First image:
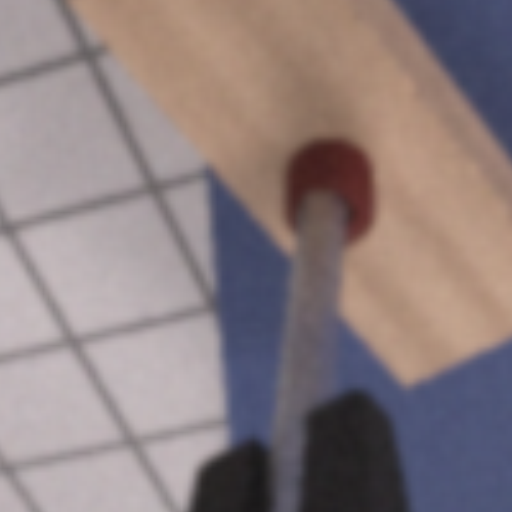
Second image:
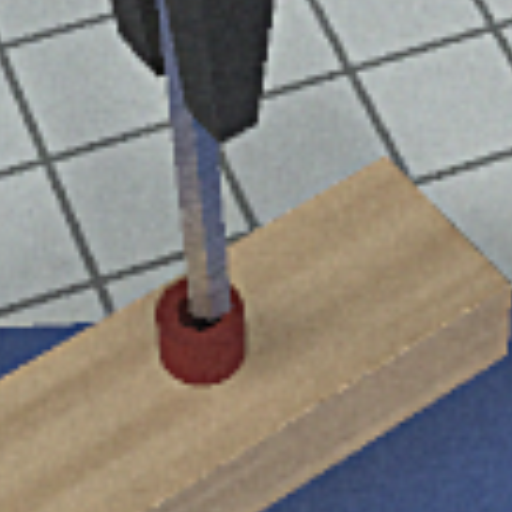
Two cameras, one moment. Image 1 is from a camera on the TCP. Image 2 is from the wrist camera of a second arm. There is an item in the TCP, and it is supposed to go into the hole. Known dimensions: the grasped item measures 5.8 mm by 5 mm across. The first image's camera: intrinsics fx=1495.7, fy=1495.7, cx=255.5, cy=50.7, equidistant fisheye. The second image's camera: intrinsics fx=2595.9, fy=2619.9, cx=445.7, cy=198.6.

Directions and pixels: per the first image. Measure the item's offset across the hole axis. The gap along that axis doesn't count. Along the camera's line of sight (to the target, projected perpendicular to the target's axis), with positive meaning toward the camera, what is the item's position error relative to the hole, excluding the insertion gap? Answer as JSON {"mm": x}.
{"mm": 1.3}
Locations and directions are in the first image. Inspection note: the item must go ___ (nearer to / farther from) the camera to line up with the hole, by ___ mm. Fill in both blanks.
Farther from, 1.3 mm
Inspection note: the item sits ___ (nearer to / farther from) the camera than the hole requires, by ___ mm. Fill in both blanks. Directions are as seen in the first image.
Nearer to, 1.3 mm
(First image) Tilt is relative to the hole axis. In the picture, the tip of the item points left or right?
right
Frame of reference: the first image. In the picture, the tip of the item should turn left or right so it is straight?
left
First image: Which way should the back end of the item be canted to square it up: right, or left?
It should be canted right.
